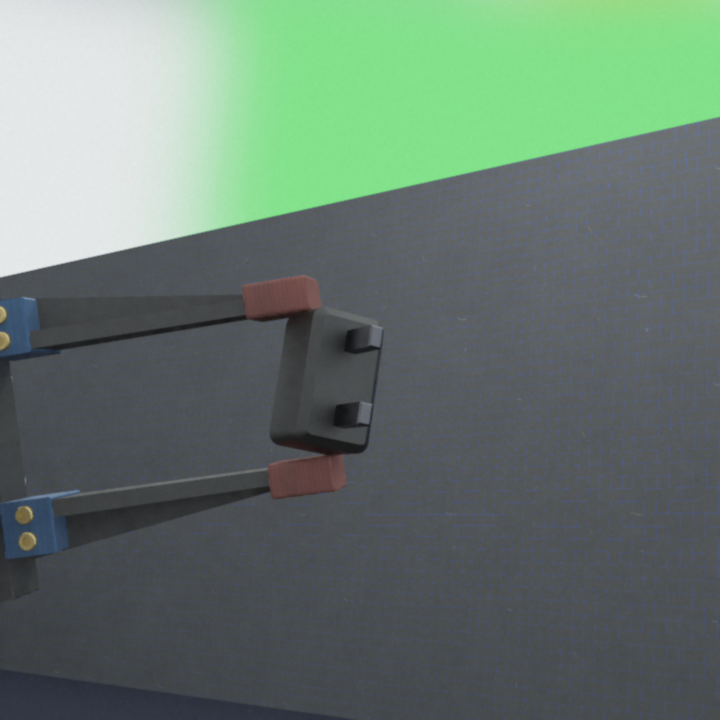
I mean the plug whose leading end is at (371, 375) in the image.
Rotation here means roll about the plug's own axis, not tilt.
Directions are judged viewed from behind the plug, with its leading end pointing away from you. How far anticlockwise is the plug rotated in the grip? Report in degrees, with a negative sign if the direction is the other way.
18
